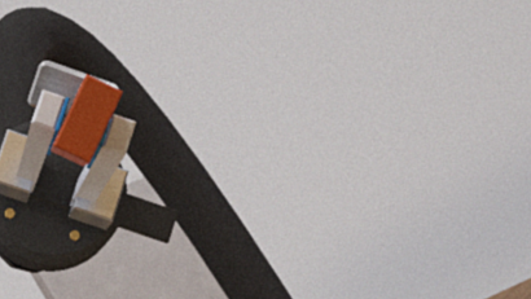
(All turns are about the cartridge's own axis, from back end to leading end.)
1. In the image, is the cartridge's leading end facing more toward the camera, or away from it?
toward
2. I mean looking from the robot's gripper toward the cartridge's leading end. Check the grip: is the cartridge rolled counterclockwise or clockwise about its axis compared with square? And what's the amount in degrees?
counterclockwise, 6 degrees
